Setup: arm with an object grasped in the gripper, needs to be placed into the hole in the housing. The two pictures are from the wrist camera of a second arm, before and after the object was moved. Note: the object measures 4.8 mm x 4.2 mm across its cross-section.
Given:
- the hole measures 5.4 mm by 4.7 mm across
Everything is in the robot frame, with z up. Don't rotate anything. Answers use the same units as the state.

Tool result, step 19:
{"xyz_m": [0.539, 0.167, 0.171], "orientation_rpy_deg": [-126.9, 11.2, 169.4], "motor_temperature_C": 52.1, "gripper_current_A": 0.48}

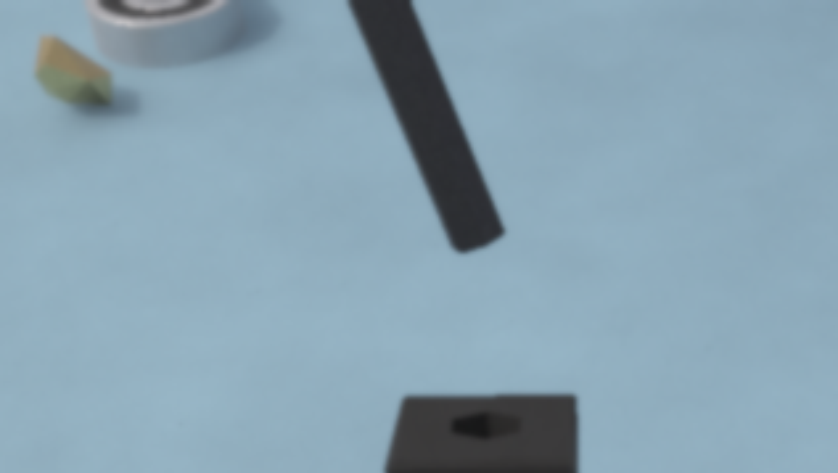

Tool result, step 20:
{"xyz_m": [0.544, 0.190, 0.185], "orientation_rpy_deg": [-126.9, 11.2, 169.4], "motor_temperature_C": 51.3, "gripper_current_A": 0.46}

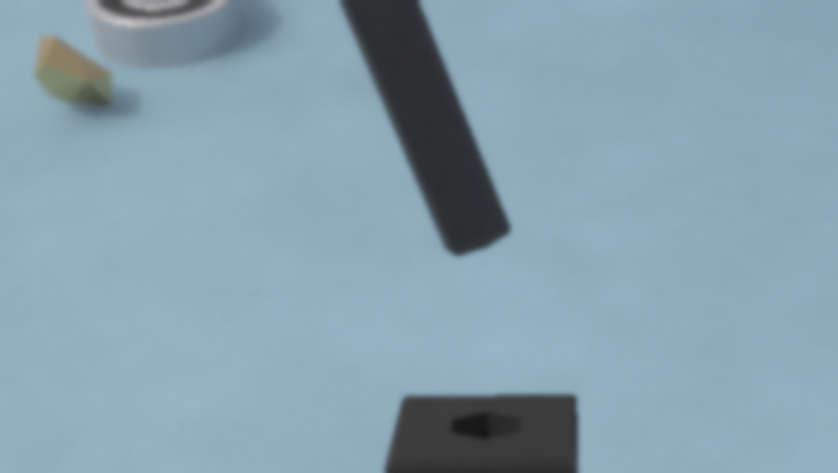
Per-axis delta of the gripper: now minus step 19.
[0.005, 0.023, 0.014]
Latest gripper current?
0.46 A
